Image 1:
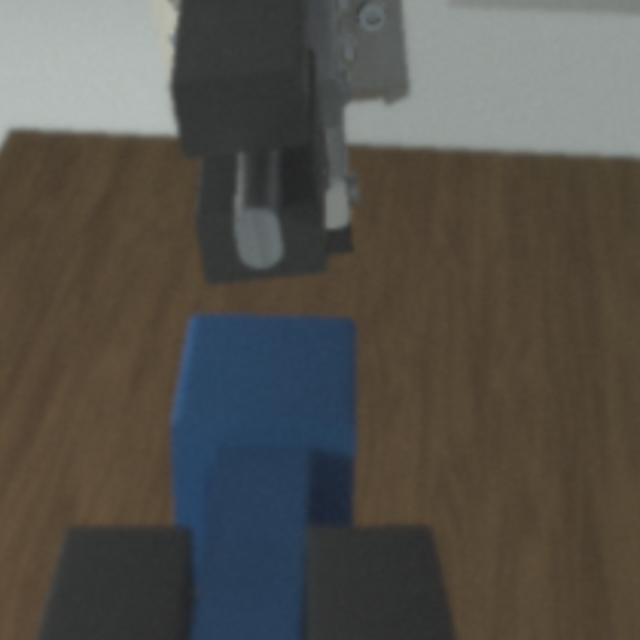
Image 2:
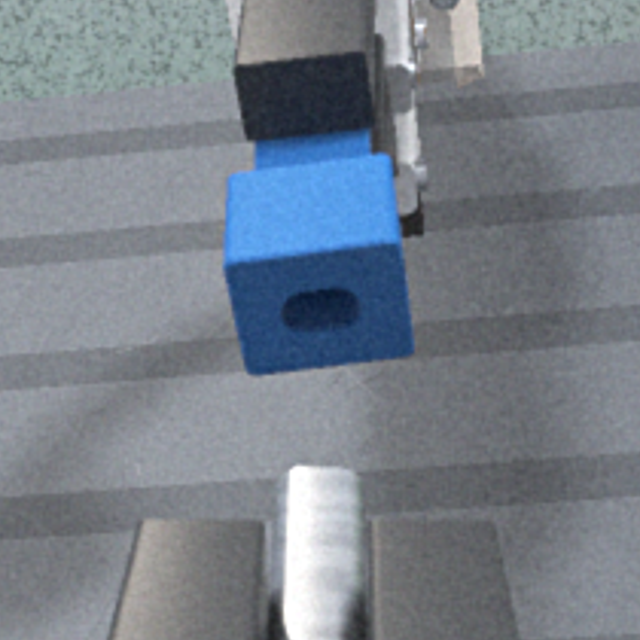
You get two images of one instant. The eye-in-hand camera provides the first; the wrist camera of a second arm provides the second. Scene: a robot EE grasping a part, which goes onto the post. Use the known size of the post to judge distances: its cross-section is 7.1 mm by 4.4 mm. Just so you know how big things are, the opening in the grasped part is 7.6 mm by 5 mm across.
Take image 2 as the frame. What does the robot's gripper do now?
Swing the part's tail end 2° right, pivoting on its leading end. Roll it 7° counterclockwise, as seen from its tail end. Shift the part 1.8 mm towards the camera. Then slide it straight on.
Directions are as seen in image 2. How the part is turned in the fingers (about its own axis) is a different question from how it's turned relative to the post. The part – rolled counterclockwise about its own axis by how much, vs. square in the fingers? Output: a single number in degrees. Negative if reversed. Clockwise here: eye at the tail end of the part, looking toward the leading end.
0
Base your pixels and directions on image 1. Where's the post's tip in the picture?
(258, 238)
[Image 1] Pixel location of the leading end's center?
(273, 395)
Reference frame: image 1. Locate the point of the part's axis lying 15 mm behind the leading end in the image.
(263, 505)
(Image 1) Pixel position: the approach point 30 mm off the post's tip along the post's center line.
(252, 418)
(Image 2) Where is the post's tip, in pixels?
(319, 489)
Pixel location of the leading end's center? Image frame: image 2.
(321, 311)
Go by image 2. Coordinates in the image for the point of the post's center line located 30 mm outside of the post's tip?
(324, 281)
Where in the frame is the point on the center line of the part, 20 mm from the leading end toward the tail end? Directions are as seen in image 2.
(316, 198)
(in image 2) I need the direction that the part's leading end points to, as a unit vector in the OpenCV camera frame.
[0.04, 0.62, -0.79]
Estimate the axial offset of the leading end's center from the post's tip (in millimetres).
27.5
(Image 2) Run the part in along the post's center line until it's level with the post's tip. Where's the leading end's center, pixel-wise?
(316, 506)
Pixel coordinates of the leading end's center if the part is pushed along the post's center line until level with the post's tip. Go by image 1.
(276, 234)
